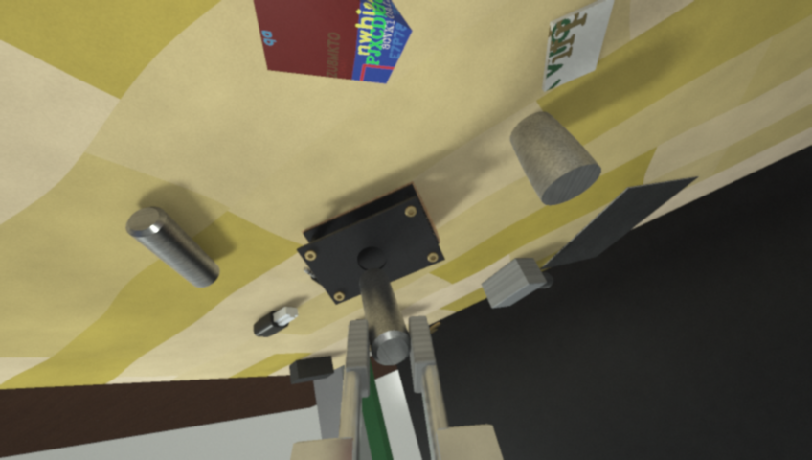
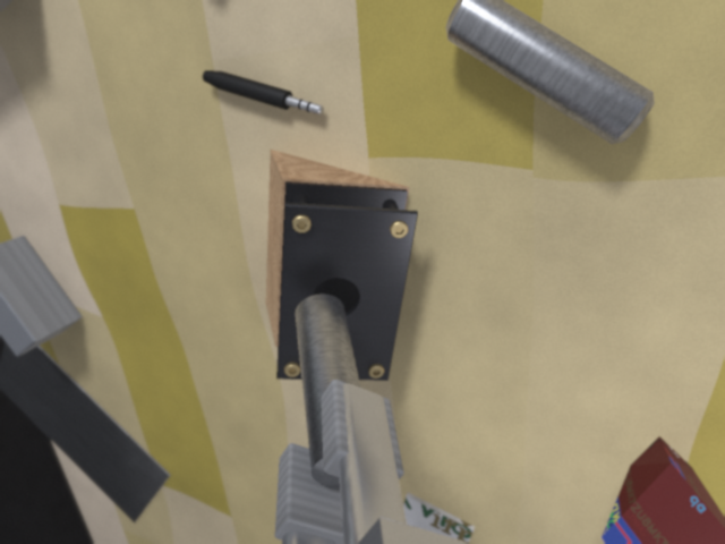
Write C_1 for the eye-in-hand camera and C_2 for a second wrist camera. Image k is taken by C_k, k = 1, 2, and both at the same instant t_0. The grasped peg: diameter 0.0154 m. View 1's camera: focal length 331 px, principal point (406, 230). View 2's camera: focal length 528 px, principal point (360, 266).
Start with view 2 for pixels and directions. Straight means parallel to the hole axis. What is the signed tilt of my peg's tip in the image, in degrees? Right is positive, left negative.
-3°

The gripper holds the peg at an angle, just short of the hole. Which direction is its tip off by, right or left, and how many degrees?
Left, 3 degrees

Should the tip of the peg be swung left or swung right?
It should be swung right.

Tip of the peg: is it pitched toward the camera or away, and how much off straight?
Toward, 11°

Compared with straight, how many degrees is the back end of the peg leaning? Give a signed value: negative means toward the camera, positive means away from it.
+11°

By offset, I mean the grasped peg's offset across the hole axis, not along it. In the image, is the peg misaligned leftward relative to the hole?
Yes

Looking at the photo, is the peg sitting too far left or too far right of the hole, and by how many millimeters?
Too far left, 5.8 mm

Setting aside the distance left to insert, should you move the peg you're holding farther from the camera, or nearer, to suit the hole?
Farther

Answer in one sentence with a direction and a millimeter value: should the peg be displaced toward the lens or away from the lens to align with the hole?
It should be displaced 3.1 mm away from the lens.
